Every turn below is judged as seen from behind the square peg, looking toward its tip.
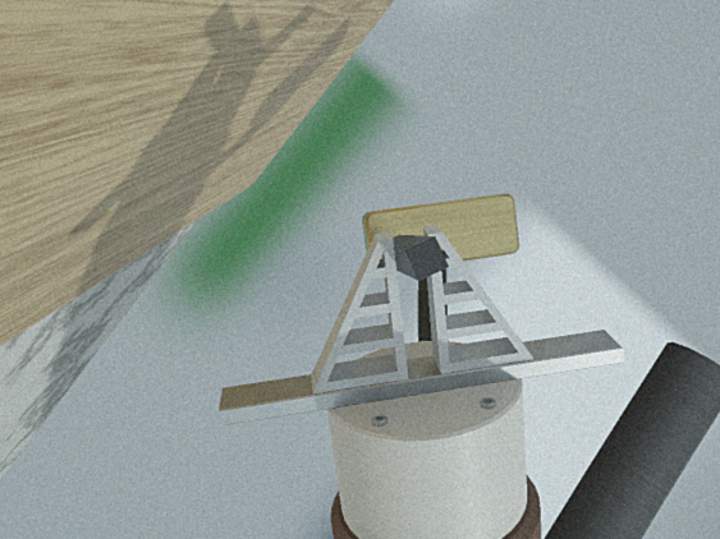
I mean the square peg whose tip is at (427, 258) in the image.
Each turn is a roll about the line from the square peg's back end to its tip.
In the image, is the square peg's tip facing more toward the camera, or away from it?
Toward

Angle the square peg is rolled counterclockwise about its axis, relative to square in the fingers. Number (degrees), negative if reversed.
-17
